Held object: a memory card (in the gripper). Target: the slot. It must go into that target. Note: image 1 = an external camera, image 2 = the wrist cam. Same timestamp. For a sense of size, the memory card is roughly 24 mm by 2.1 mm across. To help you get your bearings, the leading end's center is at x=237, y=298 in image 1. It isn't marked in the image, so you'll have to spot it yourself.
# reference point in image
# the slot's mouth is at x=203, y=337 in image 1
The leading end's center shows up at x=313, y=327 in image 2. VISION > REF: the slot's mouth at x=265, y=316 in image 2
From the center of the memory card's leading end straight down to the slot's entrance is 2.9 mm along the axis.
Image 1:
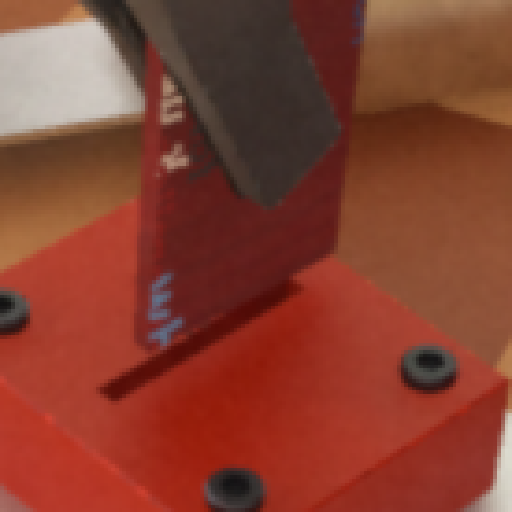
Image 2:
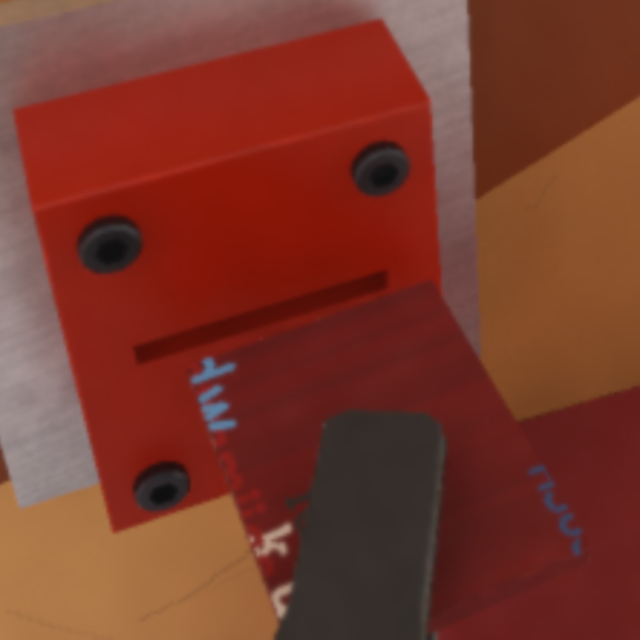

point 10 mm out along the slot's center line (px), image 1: x=205, y=253
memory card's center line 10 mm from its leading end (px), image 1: x=244, y=210
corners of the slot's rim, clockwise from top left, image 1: x=95, y=389, x=288, y=275, x=306, y=288, x=113, y=403
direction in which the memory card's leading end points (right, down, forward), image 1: [-0.10, 0.66, 0.75]
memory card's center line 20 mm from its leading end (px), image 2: x=393, y=494
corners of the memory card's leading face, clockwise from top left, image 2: x=186, y=364, x=430, y=277, x=431, y=292, x=189, y=380
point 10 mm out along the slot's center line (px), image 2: x=293, y=394
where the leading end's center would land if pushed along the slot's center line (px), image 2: x=305, y=306
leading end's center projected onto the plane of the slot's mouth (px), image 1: x=236, y=321

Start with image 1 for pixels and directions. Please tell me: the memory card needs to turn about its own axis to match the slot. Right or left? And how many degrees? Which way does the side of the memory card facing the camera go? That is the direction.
0°

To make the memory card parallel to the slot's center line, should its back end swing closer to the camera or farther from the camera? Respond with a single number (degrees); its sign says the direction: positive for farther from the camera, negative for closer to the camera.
-2

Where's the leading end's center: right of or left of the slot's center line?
right

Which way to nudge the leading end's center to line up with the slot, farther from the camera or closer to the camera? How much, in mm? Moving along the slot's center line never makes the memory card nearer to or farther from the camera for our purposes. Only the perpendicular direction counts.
2.5 mm closer

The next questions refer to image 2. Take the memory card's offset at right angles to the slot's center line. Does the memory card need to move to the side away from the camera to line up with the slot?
No

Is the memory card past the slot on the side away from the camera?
Yes
